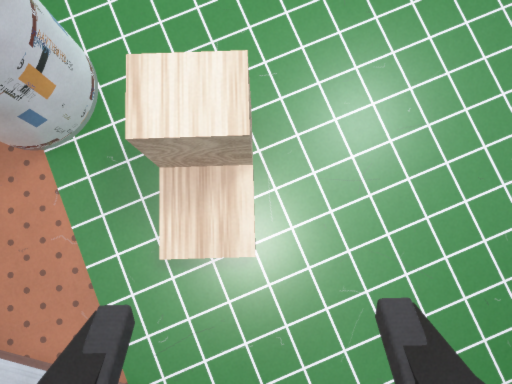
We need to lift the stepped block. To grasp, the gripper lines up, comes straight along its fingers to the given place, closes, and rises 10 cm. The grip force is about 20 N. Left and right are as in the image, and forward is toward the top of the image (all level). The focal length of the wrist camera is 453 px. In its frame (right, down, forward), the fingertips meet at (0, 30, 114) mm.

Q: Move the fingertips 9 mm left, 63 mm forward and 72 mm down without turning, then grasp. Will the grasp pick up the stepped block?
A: No
